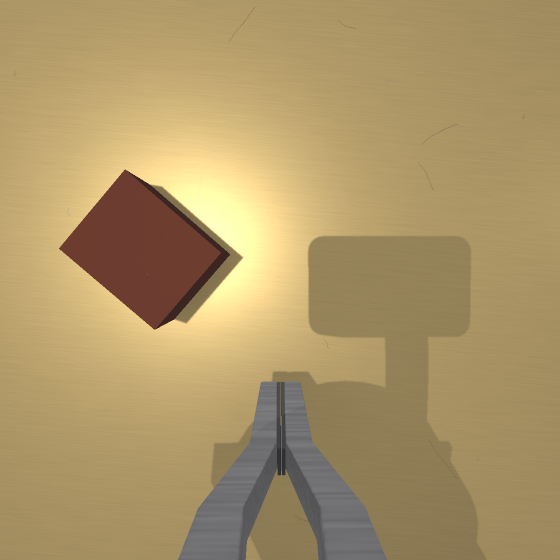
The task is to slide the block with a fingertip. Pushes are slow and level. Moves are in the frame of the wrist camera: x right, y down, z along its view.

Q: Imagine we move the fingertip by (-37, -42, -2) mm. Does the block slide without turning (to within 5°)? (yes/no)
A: yes

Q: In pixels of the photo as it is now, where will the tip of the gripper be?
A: (175, 277)
